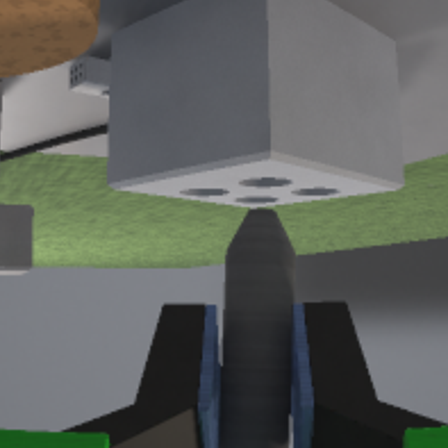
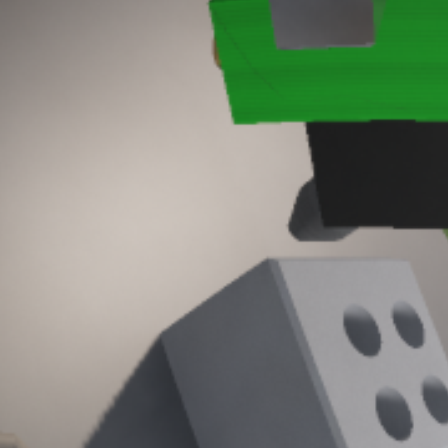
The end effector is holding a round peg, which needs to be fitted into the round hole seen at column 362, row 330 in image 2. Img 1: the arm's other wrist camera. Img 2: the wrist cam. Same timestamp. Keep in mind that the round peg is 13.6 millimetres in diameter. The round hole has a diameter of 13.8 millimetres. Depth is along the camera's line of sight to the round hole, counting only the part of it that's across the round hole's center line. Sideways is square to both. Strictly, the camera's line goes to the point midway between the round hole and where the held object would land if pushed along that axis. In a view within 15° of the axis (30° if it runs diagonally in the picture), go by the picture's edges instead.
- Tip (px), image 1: [262, 211]
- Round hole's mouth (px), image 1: [265, 182]
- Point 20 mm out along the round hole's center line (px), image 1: [267, 263]
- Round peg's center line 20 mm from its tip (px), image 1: [258, 313]
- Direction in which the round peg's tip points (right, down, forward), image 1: [0.04, -0.99, 0.16]
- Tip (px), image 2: [298, 230]
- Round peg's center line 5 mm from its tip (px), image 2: [313, 218]
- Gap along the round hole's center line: 11.2 mm
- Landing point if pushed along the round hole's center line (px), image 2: [261, 254]
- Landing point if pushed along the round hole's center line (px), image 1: [261, 155]

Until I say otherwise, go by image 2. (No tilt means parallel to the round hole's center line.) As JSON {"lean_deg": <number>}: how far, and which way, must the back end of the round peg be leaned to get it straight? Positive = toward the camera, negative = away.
{"lean_deg": -5}

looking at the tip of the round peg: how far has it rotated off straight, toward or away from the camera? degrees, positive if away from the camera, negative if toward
+5°

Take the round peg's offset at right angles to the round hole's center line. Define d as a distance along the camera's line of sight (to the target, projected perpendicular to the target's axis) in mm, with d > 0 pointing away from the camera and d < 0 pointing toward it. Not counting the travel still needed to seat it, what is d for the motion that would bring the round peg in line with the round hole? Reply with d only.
19.0

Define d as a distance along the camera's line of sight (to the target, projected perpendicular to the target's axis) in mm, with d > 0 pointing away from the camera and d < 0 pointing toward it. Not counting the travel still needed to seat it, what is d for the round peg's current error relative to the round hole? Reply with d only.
-19.0

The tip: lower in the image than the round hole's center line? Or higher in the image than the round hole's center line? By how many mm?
Higher, 26.5 mm

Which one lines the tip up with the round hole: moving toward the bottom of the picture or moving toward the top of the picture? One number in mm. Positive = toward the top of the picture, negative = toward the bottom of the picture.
-26.5

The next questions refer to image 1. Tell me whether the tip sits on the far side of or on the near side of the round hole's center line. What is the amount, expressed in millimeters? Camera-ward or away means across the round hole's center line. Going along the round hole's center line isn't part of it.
Near side, 32.6 mm

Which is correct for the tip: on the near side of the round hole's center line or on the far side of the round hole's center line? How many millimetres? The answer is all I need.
Near side, 32.6 mm

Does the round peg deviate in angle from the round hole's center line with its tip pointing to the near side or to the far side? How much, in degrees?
Far side, 5°

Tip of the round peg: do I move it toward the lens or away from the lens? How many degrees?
Toward the lens, 5°
